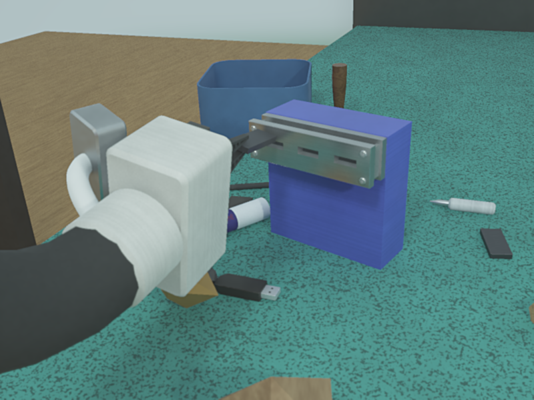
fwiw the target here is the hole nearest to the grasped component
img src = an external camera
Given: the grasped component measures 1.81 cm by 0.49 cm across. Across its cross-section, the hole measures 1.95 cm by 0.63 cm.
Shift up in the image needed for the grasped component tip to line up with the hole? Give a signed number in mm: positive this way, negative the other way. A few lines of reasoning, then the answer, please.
Tip at [266, 135], hole at [273, 144]
Gap along the axis ≈ 2.5 mm
Pushed straight in, it lands at [268, 134]
Its miss has a component of 11.1 px up in the image
Scale that way ≈ 1.24 px/mm
Offset = 11.1 / 1.24 = 9.0 mm
Answer: -9.0
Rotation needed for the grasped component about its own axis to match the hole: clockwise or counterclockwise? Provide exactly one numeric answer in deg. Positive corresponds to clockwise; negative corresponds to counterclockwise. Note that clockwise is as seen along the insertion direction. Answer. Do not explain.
-11
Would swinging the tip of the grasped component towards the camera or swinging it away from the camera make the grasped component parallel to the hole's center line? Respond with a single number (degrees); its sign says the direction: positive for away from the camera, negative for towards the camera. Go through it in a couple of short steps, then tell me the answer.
If it were straight, the grasped component would be seen about 43° from end-on
It's seen about 32° from end-on
Its rear end leans 43 - 32 = 11° towards the camera, so its tip points away from the camera
Answer: -11
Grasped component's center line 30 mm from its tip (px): [247, 143]
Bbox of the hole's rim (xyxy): [263, 138, 283, 150]
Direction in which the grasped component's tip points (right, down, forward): [0.48, -0.29, 0.83]
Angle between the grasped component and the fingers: 12°
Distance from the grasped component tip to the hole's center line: 9.0 mm
